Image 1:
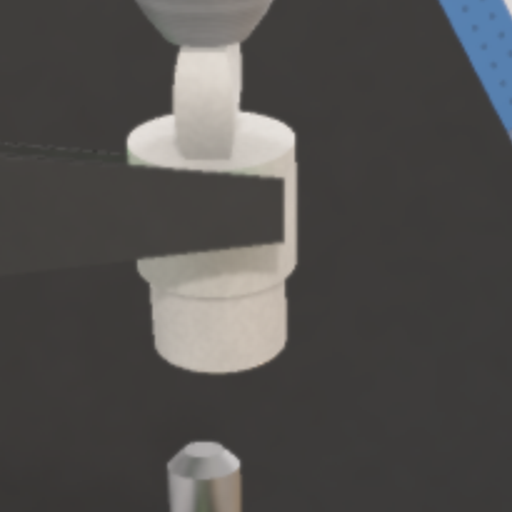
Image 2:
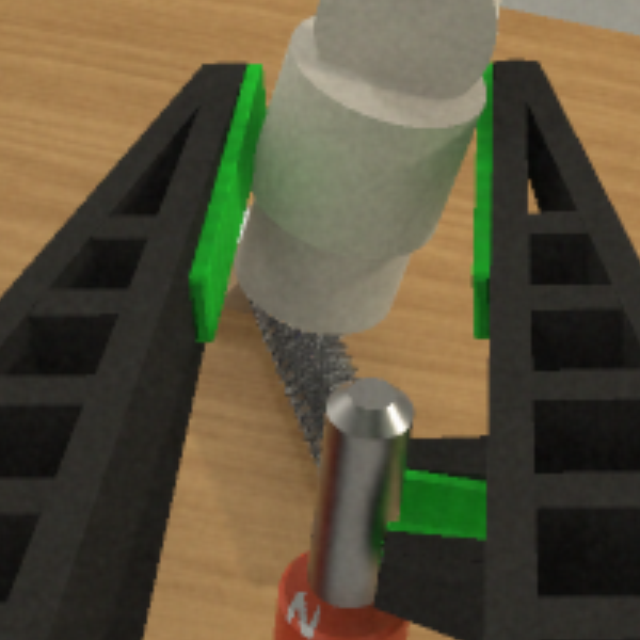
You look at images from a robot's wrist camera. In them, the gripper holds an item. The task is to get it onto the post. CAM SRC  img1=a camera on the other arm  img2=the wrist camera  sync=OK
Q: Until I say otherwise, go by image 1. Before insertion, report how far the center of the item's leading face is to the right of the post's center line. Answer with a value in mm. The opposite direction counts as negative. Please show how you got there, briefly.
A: Leading end at x=220, y=341, post at x=203, y=449
Gap along the axis ≈ 10.1 mm
Pushed straight on, it lands at x=223, y=427
Its miss has a component of 21.0 px to the right
Scale that way ≈ 9.05 px/mm
Offset = 21.0 / 9.05 = 2.3 mm
Answer: 2.3

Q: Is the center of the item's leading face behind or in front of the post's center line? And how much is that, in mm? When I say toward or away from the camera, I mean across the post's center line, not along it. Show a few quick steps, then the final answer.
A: Image 1: leading end at x=220, y=341, post at x=203, y=449
Image 2: leading end at x=313, y=280, post at x=372, y=393
Let g be the gap along the axis, d the offset away from image 1's camera, and s the offset to the right in image 1
s ≈ 2.3 mm
In image 1 it looks 11.8 mm out along the axis: 0.92 g + 0.39 d = 11.8
In image 2 it looks -6.4 mm across the axis (right is positive): -1.0 d - 0.06 s = -6.4
Solving: g = 10.2 mm, d = 6.3 mm
Answer: behind, 6.3 mm

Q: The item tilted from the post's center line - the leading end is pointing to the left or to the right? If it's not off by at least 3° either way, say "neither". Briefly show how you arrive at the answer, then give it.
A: Leading end at x=220, y=341
30 mm back along its center line: x=208, y=67
If it were straight, that would be at x=211, y=55
The difference has a component of 4.0 px to the left
At about 10.19 px/mm, that's 4.0 / 10.19 = 0.4 mm
Its rear end leans asin(0.4 / 30) = 1° that way, so its leading end points to the right
Answer: neither

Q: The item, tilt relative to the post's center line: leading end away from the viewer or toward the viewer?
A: away

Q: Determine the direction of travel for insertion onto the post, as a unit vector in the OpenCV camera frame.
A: [0.00, 0.91, 0.42]

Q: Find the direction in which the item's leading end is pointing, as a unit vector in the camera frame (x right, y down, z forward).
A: [0.00, 0.81, 0.58]

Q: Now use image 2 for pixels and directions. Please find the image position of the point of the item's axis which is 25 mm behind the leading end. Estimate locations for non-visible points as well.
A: x=397, y=45

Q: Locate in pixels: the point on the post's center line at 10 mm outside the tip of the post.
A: x=384, y=304

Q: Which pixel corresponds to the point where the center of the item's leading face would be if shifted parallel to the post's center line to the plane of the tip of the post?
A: x=303, y=370
